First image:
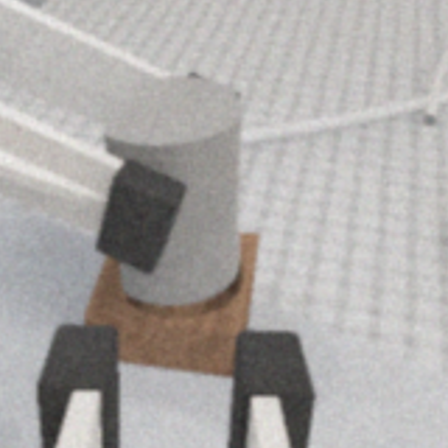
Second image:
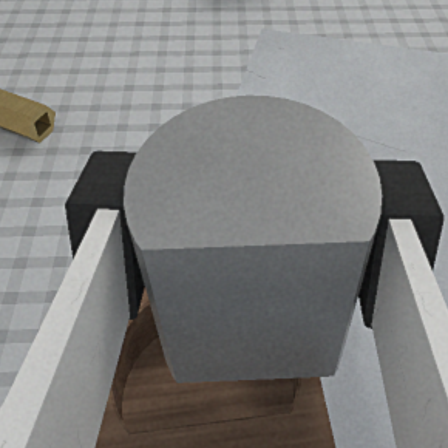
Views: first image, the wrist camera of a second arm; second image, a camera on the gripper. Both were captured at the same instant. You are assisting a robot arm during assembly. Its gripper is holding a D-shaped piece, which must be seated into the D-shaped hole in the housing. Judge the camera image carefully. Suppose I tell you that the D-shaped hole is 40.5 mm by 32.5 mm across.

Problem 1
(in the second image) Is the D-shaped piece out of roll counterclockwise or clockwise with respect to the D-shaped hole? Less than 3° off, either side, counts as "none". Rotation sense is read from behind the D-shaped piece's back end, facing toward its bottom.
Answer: Clockwise

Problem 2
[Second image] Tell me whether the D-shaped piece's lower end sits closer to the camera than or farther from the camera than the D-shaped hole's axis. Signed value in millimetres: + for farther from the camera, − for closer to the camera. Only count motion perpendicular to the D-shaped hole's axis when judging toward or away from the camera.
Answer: 1.3

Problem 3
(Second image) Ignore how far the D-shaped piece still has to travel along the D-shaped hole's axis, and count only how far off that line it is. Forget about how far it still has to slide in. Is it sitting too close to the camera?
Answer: No

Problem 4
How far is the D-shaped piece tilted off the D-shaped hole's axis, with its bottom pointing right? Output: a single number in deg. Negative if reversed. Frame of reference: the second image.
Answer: 1

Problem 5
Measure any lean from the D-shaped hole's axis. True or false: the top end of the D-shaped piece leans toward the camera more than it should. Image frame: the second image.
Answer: True

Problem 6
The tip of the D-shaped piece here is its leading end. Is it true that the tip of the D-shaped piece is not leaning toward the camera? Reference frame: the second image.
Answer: Yes
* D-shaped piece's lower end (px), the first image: [174, 262]
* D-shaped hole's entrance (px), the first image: [177, 271]
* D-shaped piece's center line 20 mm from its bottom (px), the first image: [170, 204]
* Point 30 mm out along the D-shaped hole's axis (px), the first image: [179, 191]
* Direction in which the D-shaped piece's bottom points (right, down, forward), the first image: [0.05, 0.74, 0.67]
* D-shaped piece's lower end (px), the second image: [253, 327]
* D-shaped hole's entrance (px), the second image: [205, 362]
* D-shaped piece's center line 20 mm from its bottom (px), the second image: [252, 278]
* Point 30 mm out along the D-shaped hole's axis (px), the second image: [199, 286]
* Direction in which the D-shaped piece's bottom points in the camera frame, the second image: [0.01, 0.68, 0.74]
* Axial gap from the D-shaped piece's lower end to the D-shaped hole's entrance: 12.1 mm
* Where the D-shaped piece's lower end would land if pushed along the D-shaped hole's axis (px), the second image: [252, 355]
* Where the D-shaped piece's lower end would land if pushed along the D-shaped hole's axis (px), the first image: [173, 293]
